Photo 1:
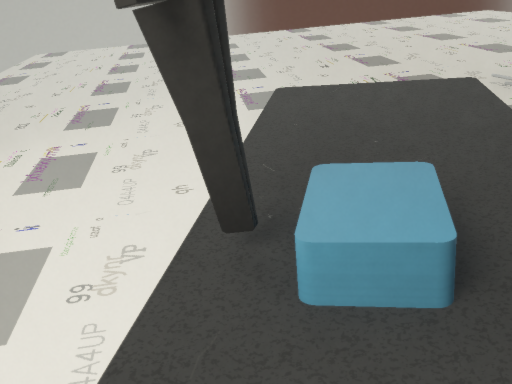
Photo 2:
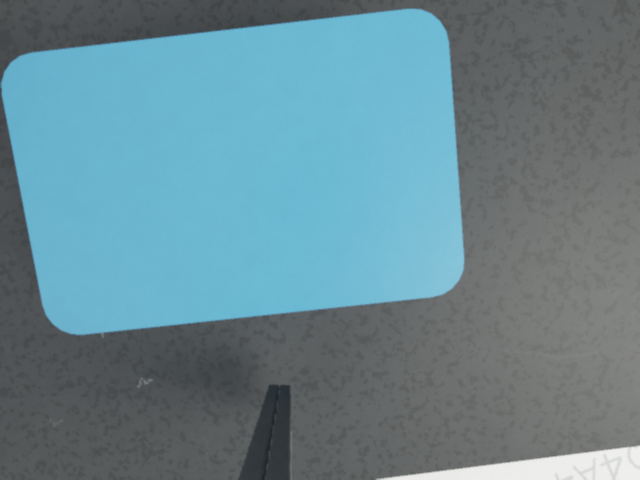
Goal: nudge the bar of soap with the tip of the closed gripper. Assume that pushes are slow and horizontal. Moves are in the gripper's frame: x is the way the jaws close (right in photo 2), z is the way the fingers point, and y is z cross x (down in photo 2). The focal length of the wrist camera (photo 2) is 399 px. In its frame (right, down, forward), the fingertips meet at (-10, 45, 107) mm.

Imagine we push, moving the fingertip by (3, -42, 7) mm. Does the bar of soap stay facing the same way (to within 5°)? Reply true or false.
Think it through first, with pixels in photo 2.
The push goes from (280, 408) to (293, 248).
In photo 2, it goes mostly up.
The center of mass is at (249, 181).
The push's line passes right of the center of mass.
Pushing up, right of the center of mass, turns it counterclockwise.
Answer: false
